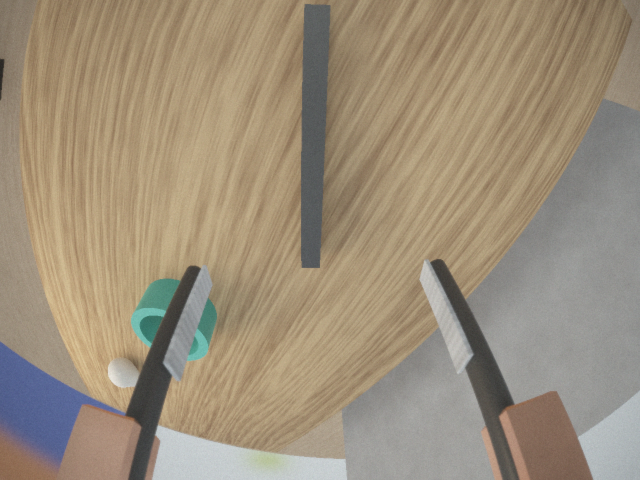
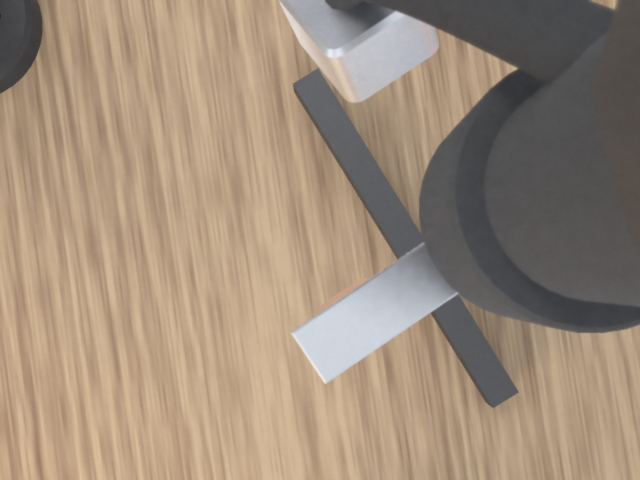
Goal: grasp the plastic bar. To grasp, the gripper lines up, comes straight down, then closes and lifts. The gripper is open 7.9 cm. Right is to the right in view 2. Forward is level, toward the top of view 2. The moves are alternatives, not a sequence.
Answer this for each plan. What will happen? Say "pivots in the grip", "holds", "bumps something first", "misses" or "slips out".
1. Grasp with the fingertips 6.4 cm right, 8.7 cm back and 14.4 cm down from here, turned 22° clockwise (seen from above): slips out
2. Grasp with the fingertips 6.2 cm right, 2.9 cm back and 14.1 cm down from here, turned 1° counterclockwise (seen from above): bumps something first
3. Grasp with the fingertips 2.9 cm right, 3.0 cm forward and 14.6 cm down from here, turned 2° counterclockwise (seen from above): bumps something first
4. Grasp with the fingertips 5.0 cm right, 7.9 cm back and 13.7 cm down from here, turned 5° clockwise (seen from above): holds
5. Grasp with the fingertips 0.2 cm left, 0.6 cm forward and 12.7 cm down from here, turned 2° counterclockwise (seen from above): misses
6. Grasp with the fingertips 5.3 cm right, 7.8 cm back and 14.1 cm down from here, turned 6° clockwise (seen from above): holds
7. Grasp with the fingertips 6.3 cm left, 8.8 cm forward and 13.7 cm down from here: holds
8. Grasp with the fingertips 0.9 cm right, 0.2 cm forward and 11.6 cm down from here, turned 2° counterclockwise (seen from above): misses
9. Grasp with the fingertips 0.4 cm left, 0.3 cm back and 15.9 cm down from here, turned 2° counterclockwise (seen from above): bumps something first
